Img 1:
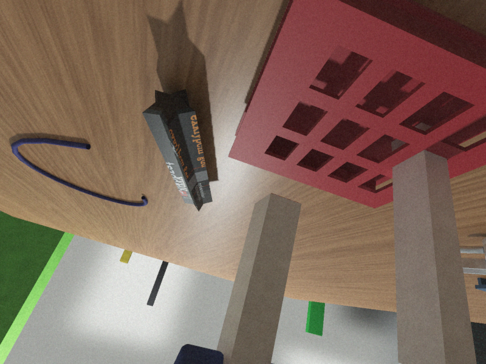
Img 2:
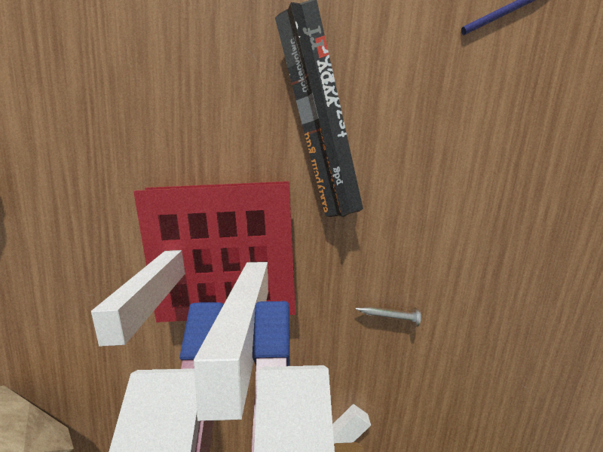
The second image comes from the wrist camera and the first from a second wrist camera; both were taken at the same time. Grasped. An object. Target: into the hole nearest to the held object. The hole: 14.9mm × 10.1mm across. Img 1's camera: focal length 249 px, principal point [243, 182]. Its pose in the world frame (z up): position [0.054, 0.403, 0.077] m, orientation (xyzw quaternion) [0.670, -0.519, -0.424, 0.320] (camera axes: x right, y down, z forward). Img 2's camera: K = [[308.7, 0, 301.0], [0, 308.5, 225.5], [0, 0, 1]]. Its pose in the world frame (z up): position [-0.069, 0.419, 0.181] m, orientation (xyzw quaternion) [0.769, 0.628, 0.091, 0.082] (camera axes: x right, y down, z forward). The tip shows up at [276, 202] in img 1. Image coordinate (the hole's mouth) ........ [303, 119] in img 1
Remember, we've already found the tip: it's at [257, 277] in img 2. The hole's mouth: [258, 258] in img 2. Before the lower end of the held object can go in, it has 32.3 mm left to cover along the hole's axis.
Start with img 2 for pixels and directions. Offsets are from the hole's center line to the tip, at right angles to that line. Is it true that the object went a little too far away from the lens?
No

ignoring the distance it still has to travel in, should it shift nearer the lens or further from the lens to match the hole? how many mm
further from the lens, 3.4 mm

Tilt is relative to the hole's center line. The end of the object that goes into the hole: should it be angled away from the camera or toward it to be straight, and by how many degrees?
Toward the camera, 5.5°

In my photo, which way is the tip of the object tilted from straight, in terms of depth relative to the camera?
Away from the camera

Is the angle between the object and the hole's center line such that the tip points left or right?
Right

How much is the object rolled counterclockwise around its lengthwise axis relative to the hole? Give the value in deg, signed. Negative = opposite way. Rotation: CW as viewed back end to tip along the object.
-2.2
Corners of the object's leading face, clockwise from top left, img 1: [255, 202], [271, 192], [301, 203], [281, 211]
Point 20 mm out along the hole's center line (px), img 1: [295, 167]
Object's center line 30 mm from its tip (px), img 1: [251, 310]
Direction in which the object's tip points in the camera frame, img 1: [0.26, -0.90, 0.34]
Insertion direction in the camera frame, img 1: [0.24, -0.87, 0.44]
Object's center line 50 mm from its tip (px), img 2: [240, 327]
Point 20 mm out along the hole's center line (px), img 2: [254, 272]
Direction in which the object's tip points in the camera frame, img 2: [-0.03, -0.14, 0.99]
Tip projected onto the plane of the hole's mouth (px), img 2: [263, 254]
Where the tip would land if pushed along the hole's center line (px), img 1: [292, 121]
